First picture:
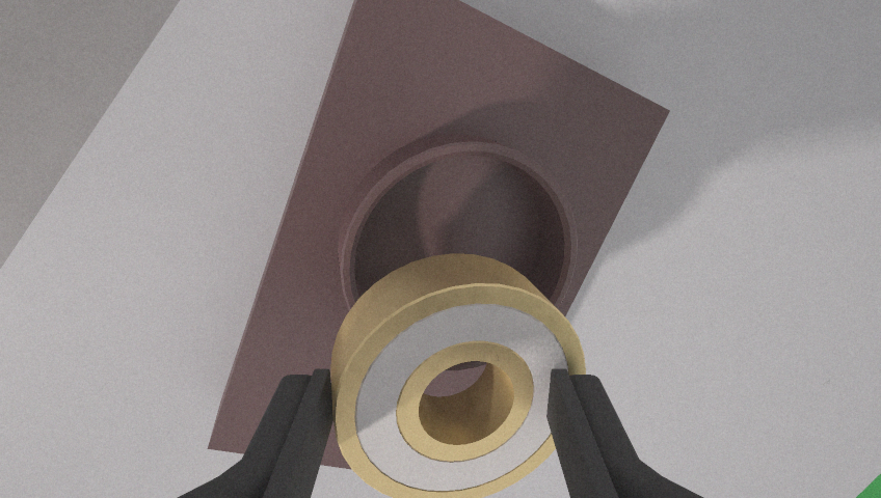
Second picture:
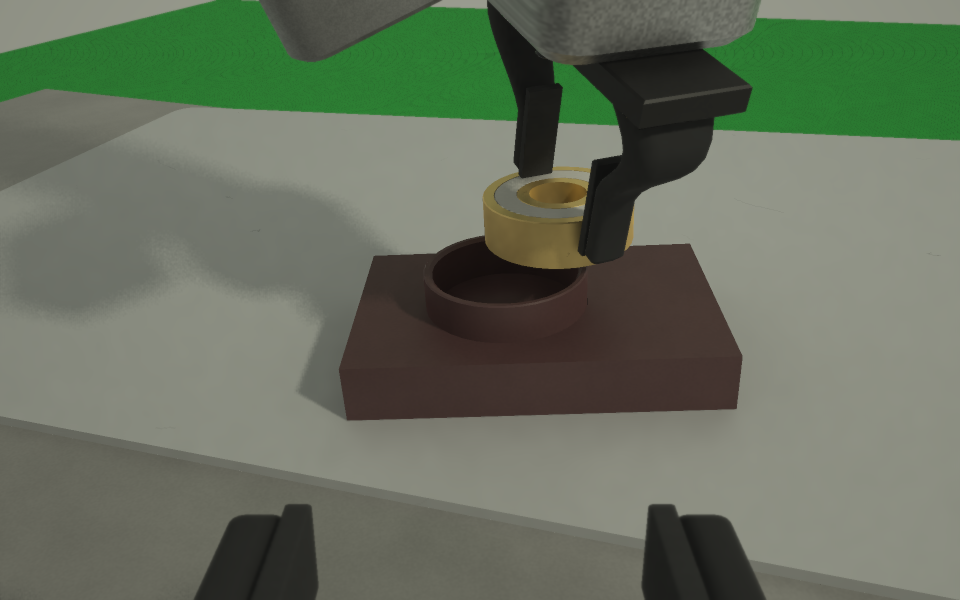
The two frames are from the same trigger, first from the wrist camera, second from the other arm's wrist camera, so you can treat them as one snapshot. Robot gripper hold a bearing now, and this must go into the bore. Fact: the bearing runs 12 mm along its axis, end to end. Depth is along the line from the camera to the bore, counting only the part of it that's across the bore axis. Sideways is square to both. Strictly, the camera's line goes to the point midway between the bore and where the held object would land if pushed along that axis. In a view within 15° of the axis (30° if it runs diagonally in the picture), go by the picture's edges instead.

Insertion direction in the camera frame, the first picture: [-0.24, -0.34, 0.91]

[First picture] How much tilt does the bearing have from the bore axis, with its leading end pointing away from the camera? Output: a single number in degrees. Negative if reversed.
0
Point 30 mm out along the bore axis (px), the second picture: [500, 162]

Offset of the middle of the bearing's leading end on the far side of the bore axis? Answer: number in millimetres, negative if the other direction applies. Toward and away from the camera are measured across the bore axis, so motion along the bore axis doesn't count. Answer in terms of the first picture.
9

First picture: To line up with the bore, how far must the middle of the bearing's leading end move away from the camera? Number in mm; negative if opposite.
-9
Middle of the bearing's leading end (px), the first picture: [447, 360]
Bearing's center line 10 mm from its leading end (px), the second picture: [558, 201]
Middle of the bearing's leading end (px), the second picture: [558, 235]
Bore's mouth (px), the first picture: [466, 266]
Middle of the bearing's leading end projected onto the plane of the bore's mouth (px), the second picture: [558, 264]
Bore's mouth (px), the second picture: [504, 266]
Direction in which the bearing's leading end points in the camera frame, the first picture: [-0.23, -0.33, 0.91]
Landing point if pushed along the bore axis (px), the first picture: [435, 335]
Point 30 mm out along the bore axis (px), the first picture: [532, 352]
